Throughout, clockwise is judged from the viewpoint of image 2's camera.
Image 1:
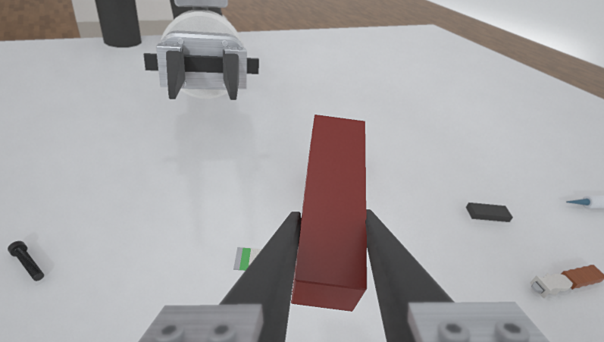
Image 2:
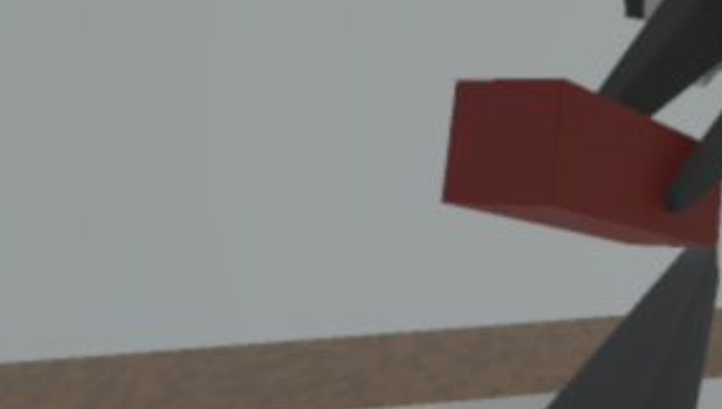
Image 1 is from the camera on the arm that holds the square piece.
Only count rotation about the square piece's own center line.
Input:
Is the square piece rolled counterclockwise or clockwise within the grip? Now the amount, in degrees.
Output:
9° counterclockwise
